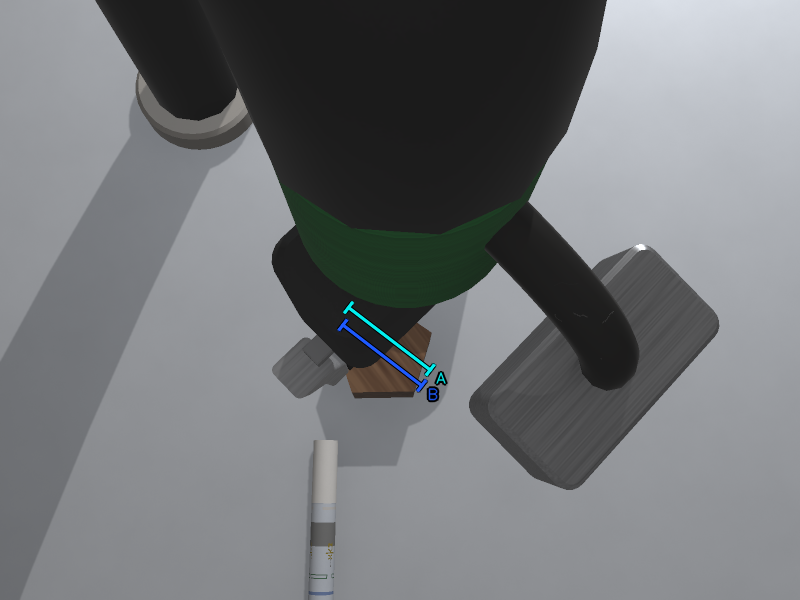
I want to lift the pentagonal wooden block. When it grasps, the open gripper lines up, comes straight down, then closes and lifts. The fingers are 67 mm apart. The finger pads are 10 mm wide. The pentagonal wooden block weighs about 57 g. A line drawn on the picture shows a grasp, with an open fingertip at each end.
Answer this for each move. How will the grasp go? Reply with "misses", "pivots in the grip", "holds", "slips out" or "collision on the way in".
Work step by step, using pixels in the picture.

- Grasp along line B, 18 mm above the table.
Open fingertips: (342, 324) and (421, 385)
Way in: clear.
The fingers overlap it by 16 mm from their tips.
Width at the pads: 61 mm
Once gripped, the pads press on it about 20° from head-on.
Weight: about 57 g
Center of mass: (382, 353), 1 mm horizontally from the middle of where it's gripped
The pads can hold that.
Answer: holds
